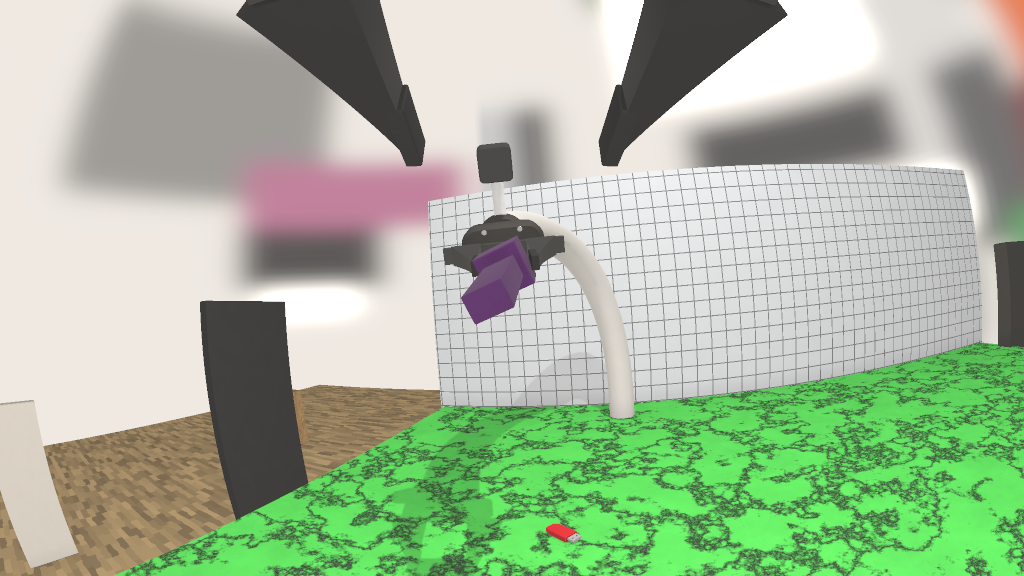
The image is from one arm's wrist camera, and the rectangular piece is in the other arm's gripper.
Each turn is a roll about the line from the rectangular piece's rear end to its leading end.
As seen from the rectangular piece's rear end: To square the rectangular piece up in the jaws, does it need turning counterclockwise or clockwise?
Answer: counterclockwise

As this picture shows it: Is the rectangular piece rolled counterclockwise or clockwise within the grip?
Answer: counterclockwise

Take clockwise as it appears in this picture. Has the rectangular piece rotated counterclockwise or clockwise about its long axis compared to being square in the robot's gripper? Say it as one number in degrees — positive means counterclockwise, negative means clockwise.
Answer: 21
